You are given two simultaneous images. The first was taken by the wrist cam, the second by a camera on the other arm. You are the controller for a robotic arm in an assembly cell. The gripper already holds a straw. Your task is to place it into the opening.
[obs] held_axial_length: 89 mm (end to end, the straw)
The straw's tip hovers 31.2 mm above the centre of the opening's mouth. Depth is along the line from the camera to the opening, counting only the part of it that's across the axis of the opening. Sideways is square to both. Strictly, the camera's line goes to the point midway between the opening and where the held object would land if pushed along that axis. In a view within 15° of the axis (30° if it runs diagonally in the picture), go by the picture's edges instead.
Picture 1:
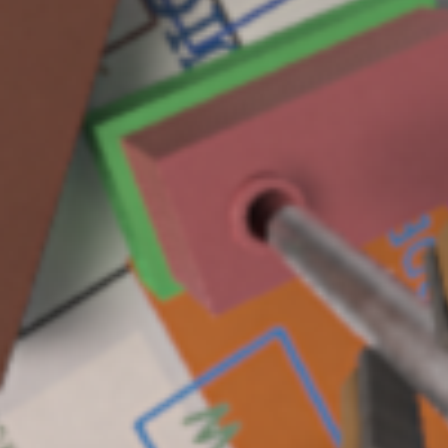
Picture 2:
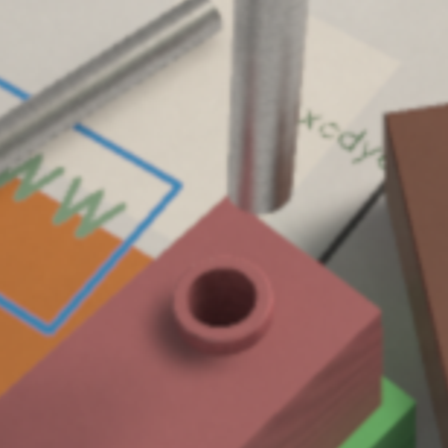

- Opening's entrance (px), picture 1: (271, 216)
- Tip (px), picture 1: (294, 232)
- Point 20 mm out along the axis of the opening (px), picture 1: (308, 237)
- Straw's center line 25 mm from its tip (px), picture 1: (334, 266)
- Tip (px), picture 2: (259, 188)
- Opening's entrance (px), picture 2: (221, 297)
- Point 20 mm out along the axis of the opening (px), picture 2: (210, 229)
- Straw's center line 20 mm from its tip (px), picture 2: (265, 99)
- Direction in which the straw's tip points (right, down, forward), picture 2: [-0.08, 0.59, 0.81]
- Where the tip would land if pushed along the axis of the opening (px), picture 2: (272, 298)
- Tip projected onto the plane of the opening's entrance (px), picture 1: (238, 199)
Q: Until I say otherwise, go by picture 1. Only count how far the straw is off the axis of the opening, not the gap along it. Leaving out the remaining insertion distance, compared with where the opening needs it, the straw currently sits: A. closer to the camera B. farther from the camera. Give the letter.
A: A
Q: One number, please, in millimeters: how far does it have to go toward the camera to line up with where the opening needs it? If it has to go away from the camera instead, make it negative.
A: -8.3 mm
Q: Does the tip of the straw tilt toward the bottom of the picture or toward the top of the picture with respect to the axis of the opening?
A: Up
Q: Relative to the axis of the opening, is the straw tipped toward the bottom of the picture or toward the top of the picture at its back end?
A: Down
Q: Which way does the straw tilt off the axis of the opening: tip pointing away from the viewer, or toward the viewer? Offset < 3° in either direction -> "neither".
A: Away
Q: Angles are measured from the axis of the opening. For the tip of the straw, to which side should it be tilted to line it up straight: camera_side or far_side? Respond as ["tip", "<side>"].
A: ["tip", "camera_side"]
